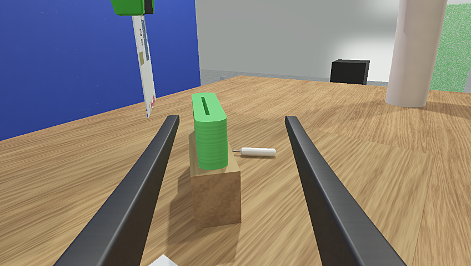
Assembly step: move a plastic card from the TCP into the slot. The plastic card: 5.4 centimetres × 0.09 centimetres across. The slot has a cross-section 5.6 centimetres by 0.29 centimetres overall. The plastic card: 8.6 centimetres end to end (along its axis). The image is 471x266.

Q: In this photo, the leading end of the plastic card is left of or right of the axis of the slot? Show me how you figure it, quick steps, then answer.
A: Bottom at (152, 107), slot at (204, 104)
Gap along the axis ≈ 1.5 mm
Pushed straight in, it lands at (152, 109)
Its miss has a component of 52.7 px left
Scale that way ≈ 1.3 px/mm
Offset = 52.7 / 1.3 = 40.5 mm
Answer: Left
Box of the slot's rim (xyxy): [200, 96, 209, 115]
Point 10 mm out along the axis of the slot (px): (204, 92)
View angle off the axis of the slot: 75 deg
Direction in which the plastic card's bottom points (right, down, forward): [0.02, 0.94, 0.35]
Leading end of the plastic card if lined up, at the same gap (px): (204, 103)
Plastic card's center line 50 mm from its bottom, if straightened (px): (142, 38)
